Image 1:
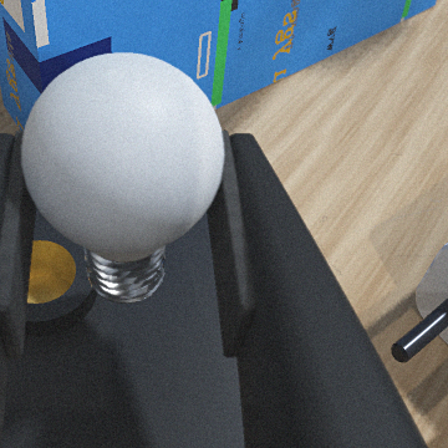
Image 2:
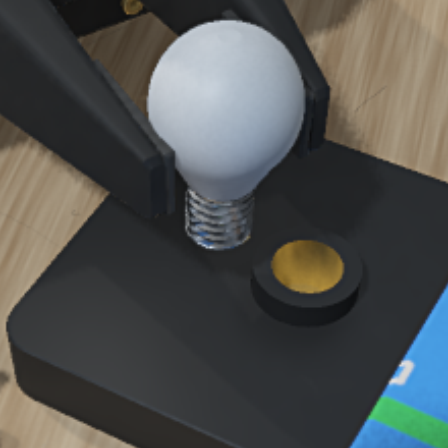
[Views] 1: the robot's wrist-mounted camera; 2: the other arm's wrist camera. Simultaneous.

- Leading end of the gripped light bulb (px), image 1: (125, 272)
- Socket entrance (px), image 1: (37, 270)
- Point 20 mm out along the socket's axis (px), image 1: (22, 198)
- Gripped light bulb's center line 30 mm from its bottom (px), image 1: (122, 133)
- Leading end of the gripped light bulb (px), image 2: (219, 228)
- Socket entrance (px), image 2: (307, 266)
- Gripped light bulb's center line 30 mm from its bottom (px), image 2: (227, 86)
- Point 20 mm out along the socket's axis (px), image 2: (320, 184)
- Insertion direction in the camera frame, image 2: [0.00, 0.56, 0.83]
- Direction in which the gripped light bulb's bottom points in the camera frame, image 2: [0.00, 0.56, 0.83]
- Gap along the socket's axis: 11 mm
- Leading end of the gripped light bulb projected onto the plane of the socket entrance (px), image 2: (216, 270)
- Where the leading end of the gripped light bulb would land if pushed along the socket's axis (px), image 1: (126, 306)
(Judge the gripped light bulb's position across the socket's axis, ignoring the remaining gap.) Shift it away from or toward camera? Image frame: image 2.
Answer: Away
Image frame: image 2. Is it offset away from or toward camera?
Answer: Toward
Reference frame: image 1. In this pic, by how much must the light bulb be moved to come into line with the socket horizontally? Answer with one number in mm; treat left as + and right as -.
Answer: +14 mm
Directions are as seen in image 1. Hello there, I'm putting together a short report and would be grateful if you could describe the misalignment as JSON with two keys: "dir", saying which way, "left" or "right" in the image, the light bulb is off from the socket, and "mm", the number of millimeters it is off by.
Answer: {"dir": "right", "mm": 14}
